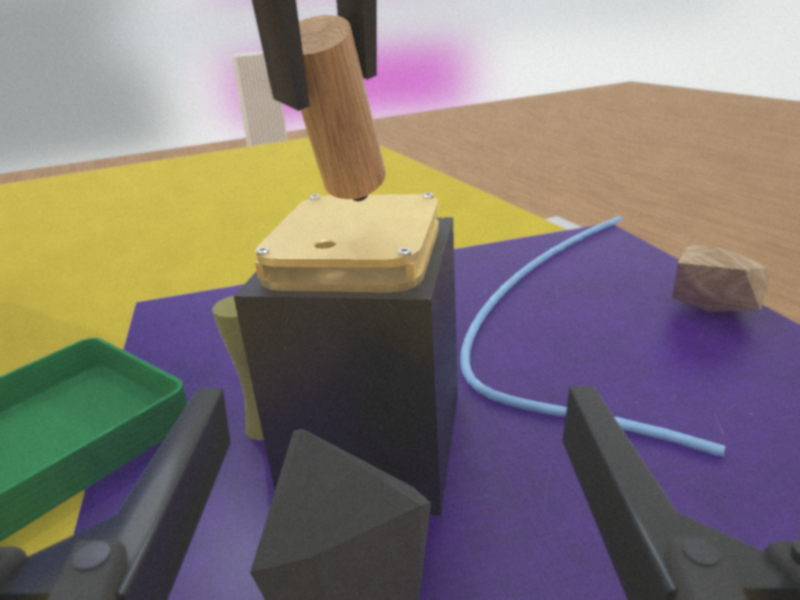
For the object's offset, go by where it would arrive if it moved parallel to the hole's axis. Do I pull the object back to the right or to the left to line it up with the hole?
left
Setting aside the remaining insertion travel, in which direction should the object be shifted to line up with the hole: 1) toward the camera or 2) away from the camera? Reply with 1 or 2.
1
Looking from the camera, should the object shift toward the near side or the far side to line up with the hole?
Near side
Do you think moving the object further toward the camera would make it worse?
No
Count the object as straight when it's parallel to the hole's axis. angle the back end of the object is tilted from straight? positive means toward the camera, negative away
+24°
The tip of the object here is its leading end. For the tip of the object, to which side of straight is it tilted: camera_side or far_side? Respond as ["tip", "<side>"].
["tip", "far_side"]
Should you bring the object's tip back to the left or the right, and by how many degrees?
The left, 9°
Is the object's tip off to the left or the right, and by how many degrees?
The right, 9°
